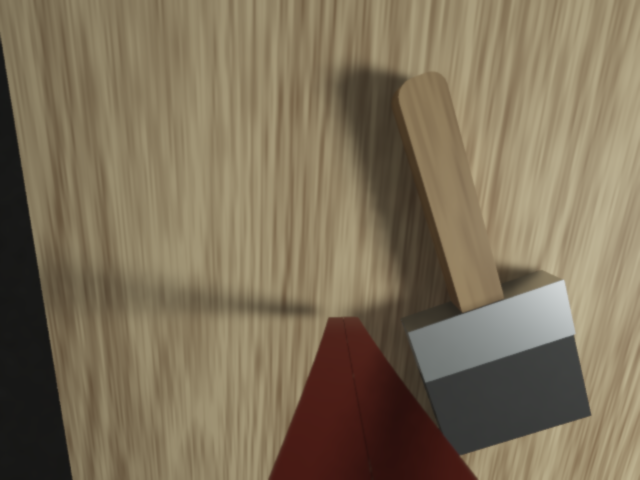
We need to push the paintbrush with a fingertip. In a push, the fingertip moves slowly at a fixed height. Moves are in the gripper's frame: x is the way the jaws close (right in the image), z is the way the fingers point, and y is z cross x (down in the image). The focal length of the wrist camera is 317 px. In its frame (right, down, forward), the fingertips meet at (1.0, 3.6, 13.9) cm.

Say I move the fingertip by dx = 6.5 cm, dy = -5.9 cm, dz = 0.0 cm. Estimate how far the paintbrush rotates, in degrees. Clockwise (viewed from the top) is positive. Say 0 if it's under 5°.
24

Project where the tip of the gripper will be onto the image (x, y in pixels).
(506, 183)

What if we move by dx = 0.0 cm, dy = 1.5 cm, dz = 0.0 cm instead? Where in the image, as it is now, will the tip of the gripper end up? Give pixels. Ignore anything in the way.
(342, 352)
